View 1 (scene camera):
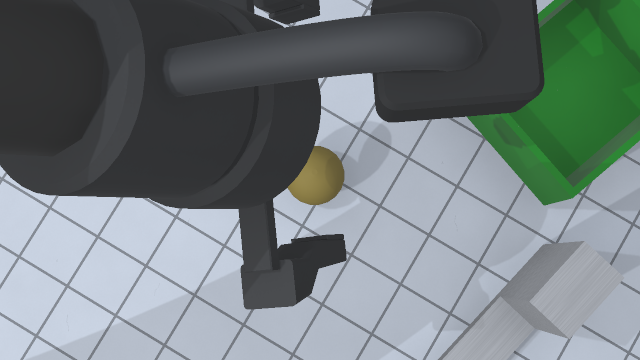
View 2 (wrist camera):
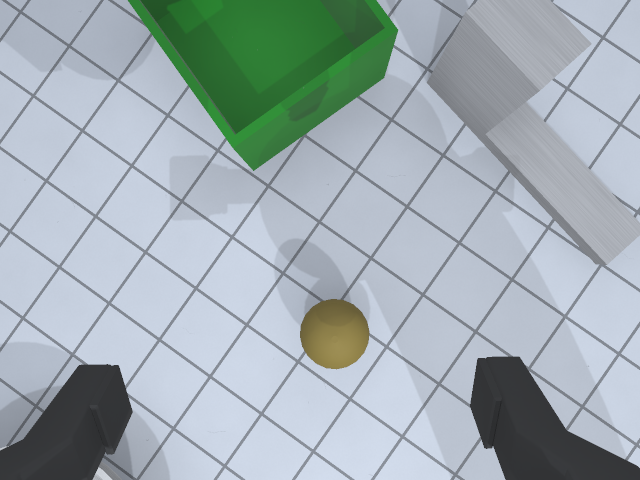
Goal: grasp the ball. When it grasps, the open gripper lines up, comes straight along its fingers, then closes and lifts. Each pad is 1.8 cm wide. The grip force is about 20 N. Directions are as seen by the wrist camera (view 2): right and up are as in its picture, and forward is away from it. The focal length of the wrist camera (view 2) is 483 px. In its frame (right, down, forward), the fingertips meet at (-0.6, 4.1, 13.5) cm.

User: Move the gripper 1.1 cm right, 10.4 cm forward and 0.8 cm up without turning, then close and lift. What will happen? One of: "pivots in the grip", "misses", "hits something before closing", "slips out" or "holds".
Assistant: holds

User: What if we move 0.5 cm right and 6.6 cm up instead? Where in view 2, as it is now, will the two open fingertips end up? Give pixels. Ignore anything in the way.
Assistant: (145, 154) and (491, 144)

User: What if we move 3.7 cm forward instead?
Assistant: (167, 356) and (439, 351)

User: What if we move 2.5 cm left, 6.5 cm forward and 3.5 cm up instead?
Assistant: (129, 255) and (362, 249)

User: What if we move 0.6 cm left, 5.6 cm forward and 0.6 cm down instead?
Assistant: (167, 360) and (411, 355)

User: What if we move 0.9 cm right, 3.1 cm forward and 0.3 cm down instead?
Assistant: (187, 370) and (470, 364)

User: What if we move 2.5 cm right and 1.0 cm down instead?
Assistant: (217, 424) and (564, 419)

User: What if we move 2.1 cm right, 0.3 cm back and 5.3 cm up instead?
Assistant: (199, 201) and (554, 191)
